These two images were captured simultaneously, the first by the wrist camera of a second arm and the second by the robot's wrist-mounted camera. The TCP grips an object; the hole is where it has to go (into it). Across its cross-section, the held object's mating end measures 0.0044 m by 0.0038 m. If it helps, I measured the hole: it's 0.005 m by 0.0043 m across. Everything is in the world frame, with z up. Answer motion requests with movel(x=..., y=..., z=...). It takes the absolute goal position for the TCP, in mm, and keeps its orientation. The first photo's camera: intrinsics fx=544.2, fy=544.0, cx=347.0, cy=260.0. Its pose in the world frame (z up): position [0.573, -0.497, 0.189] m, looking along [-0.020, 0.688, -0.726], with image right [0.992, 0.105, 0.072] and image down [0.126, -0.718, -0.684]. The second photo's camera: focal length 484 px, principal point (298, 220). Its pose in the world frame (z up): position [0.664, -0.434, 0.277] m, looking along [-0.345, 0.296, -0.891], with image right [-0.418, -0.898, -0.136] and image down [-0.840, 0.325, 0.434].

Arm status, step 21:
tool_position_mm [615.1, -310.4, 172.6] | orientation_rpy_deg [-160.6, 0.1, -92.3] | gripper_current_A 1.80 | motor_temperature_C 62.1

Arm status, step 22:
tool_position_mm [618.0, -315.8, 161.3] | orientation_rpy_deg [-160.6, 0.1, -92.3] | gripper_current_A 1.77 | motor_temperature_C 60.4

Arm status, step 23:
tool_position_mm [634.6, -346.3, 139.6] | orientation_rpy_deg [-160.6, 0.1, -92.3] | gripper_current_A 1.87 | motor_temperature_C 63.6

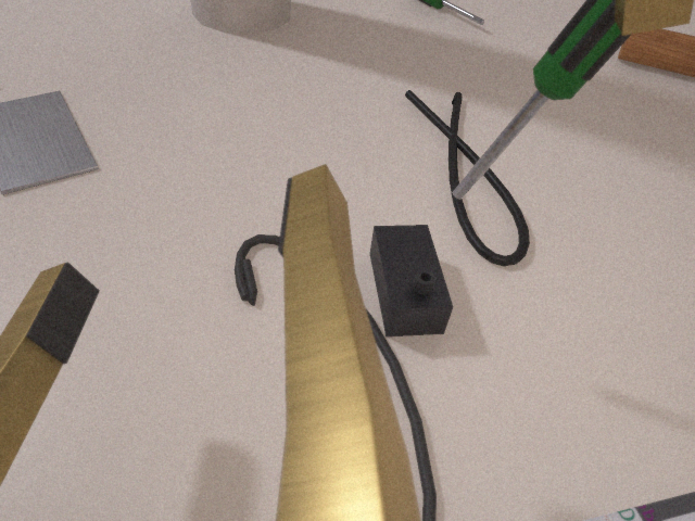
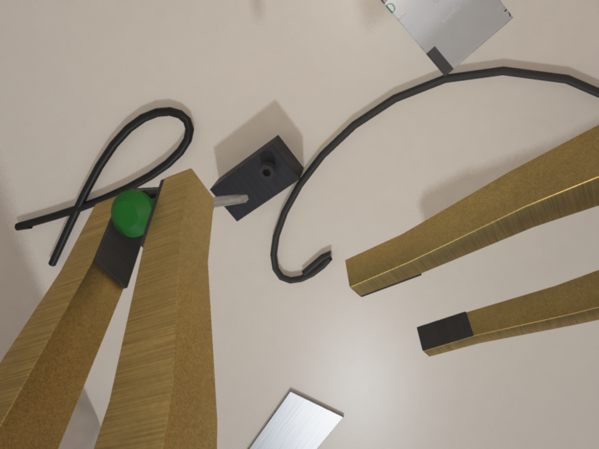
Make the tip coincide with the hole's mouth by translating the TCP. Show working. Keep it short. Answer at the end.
Now at [634.6, -346.3, 139.6]
Move by [-3.4, -0.7, -43.2]
x: 634.6 - 3.4 = 631.2
y: -346.3 - 0.7 = -347.0
z: 139.6 - 43.2 = 96.4
Answer: movel(x=631.2, y=-347.0, z=96.4)

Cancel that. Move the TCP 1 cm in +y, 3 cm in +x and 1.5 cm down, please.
movel(x=664.6, y=-336.3, z=124.6)

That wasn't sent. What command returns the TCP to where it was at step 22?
movel(x=618.0, y=-315.8, z=161.3)
